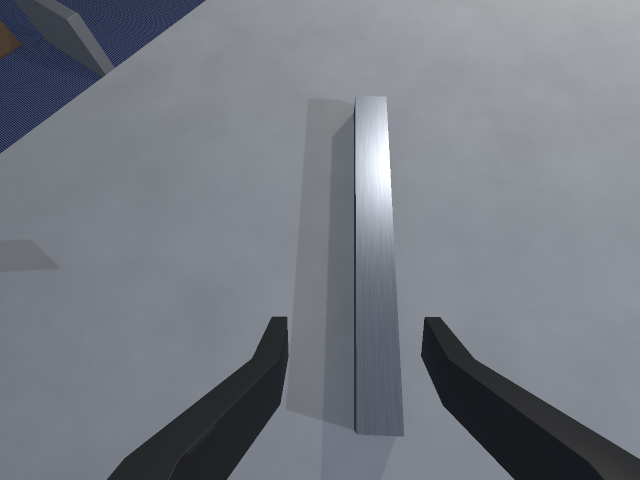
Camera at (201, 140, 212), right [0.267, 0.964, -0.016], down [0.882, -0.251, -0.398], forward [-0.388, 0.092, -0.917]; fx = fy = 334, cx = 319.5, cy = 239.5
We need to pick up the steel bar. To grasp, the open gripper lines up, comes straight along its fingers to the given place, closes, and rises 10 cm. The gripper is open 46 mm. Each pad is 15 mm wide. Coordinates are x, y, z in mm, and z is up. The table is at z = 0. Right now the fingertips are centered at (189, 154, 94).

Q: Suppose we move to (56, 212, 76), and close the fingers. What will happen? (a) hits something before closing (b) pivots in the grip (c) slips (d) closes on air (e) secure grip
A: d

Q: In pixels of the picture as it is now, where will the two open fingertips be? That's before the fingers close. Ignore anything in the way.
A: (337, 77) and (419, 76)
